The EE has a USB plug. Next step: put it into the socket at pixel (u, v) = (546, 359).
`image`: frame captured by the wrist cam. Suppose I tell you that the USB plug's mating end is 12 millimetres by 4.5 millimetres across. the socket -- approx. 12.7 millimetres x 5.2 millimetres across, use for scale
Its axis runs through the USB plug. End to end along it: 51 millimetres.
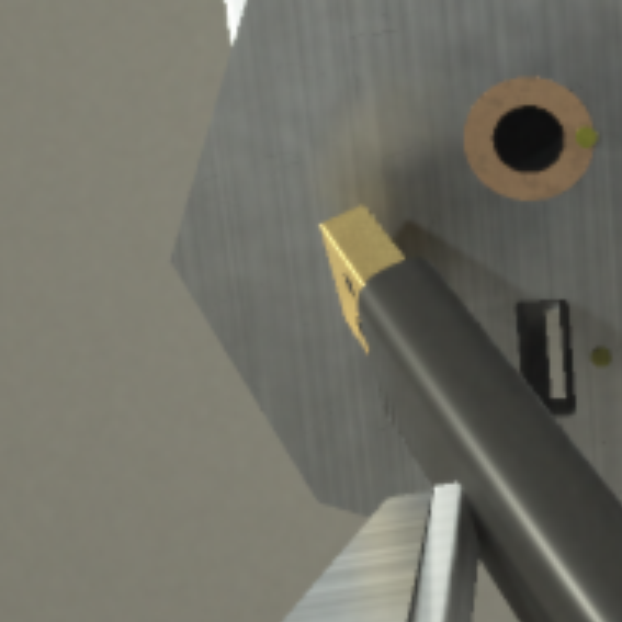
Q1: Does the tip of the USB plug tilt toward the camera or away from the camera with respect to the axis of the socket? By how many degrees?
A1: 5 degrees toward
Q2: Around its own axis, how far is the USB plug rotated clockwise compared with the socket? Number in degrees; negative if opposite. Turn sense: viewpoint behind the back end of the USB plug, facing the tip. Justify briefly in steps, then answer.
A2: Across its tip, its midline runs from x=332, y=272 to x=376, y=252
Matched to the socket, that would run from x=331, y=270 to x=376, y=254
So it's rolled about 7° counterclockwise
Final answer: -7
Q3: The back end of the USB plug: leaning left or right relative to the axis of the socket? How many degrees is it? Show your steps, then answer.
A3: Tip at x=354, y=262
30 mm back along its center line: x=504, y=474
If it were straight, that would be at x=287, y=450
The difference has a component of 216.7 px right
At about 13.53 px/mm, that's 216.7 / 13.53 = 16.0 mm
Its back end leans asin(16.0 / 30) = 32° that way, so its tip points left
Final answer: 32 degrees right
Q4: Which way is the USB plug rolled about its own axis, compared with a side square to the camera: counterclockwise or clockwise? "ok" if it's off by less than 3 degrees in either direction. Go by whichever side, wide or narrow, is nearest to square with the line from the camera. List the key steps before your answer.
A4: Across its tip, its midline runs from x=332, y=272 to x=376, y=252
Square to the camera, that would run from x=334, y=277 to x=374, y=247
So it's rolled about 15° clockwise
Final answer: Clockwise
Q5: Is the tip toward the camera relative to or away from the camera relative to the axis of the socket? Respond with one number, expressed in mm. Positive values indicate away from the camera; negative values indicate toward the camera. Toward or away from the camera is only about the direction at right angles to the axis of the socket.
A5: -8.4
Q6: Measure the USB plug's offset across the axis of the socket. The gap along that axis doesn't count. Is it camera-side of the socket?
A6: Yes.
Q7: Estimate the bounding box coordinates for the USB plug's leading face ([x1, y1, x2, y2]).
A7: [318, 202, 388, 320]
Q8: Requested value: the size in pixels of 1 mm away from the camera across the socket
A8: 9.2
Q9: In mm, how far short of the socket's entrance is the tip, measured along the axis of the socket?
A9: 3.7 mm
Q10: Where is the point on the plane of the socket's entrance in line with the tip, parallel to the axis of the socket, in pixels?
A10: x=360, y=245
